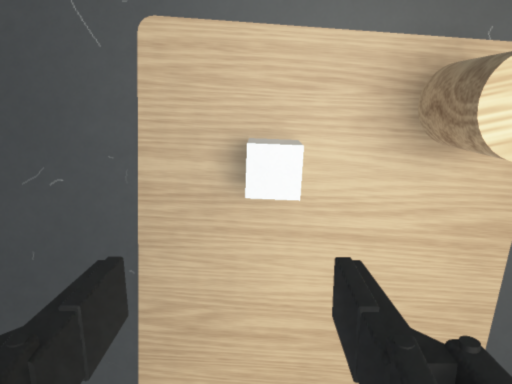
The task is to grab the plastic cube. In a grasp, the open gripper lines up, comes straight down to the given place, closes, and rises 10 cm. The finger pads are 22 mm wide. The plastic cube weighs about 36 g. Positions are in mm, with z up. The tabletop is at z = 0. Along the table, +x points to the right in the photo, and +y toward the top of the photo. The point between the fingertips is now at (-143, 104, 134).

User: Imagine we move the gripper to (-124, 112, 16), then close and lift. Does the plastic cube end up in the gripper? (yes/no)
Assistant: yes
